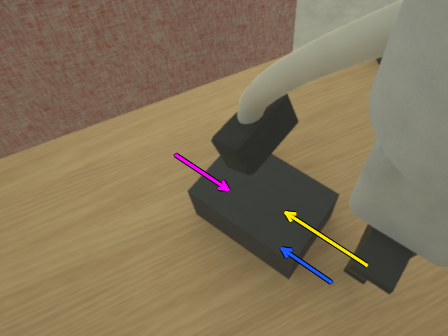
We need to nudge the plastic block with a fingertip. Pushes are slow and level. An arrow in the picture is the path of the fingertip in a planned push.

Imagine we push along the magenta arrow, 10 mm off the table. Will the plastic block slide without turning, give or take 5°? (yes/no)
yes
